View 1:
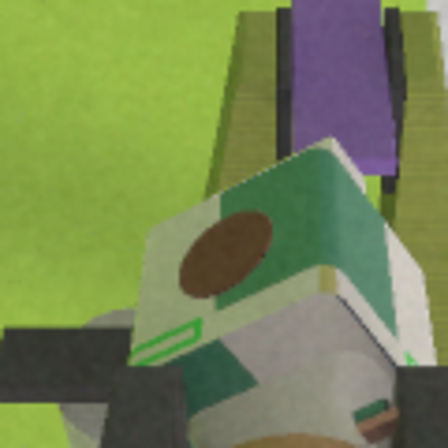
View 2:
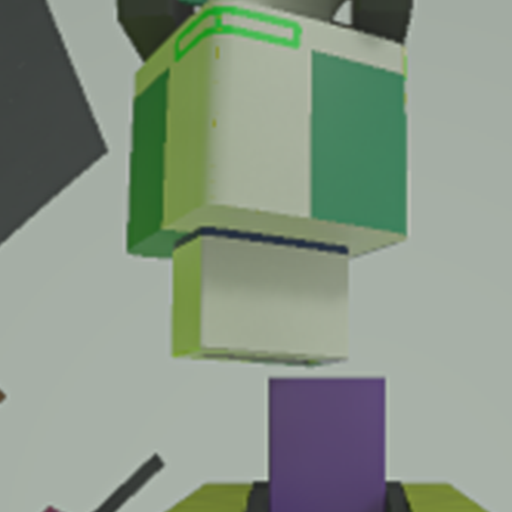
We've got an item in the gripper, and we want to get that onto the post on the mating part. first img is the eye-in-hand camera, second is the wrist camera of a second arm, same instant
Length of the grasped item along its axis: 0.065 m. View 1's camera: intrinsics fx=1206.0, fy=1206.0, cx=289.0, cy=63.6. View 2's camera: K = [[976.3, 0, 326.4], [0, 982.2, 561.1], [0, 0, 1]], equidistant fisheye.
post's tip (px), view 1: (344, 167)
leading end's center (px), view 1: (285, 188)
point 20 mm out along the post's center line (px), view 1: (350, 286)
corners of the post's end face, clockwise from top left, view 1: (292, 158), (397, 158), (395, 176), (292, 176)
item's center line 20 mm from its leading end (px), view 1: (286, 296)
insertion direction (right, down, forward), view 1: [0.00, -0.63, 0.78]
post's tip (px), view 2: (326, 376)
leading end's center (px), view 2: (260, 358)
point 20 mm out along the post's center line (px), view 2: (326, 205)
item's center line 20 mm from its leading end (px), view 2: (263, 190)
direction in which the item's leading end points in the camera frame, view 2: [-0.01, 1.00, 0.08]
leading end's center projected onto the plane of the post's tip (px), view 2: (260, 376)
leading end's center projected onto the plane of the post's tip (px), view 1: (285, 177)

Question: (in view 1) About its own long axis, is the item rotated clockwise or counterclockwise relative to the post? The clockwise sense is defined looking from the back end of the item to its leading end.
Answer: counterclockwise

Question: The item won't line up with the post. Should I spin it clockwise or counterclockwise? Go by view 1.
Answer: Spin it 31.6° clockwise.

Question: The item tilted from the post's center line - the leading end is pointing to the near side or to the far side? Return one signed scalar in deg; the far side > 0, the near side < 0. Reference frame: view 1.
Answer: +6.4

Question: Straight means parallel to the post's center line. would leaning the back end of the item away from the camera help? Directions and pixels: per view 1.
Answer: yes

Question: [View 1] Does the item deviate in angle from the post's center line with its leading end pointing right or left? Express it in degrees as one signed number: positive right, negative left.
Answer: -0.7

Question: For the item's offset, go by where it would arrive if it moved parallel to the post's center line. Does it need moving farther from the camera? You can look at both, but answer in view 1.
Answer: No.

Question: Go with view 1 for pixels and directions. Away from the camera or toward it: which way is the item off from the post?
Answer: away
